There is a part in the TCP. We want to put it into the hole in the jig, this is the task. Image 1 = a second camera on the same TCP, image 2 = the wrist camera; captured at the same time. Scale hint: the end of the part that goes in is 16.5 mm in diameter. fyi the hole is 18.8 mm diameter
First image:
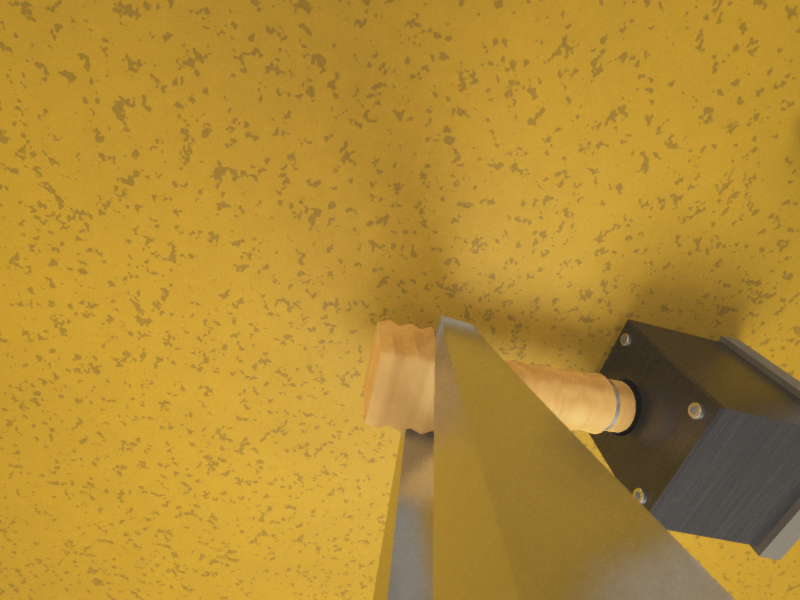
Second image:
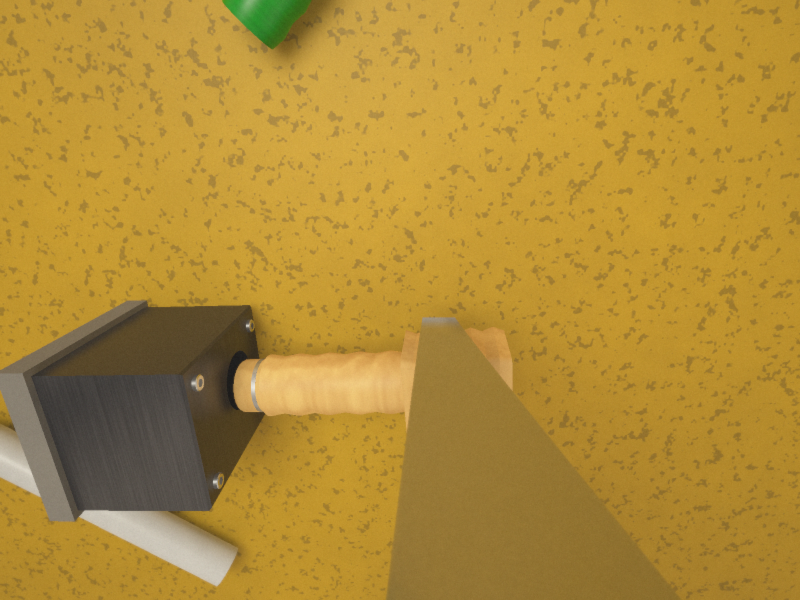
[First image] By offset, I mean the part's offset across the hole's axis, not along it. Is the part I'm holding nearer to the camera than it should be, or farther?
It's nearer than it should be.
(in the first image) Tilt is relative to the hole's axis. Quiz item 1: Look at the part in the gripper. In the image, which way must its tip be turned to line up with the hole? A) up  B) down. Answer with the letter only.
B
